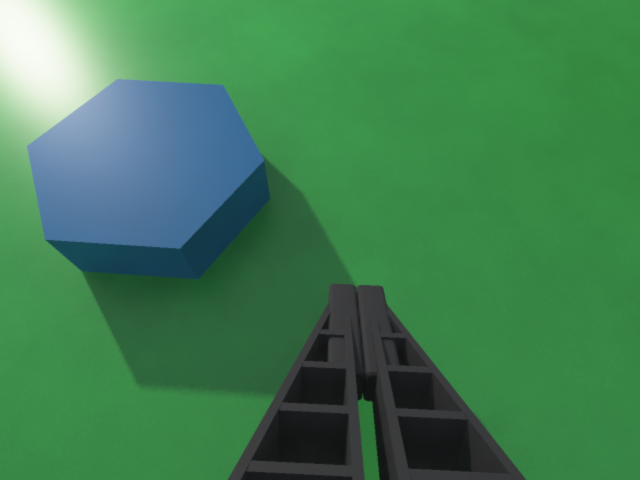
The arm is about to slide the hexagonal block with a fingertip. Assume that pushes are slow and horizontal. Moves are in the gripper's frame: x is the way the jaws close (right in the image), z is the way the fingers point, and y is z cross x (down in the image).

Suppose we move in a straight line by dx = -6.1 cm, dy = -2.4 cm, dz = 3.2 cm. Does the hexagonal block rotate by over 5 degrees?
No.

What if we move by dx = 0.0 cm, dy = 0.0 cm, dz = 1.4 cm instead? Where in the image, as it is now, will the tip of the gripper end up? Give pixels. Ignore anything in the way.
[352, 274]

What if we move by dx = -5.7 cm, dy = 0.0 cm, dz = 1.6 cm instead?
[187, 263]

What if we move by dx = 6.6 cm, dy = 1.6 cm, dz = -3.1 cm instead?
[621, 428]

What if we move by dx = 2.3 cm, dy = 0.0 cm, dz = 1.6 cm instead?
[421, 274]

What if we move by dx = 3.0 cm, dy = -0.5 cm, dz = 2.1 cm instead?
[439, 255]

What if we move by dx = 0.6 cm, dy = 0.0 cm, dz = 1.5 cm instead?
[371, 272]
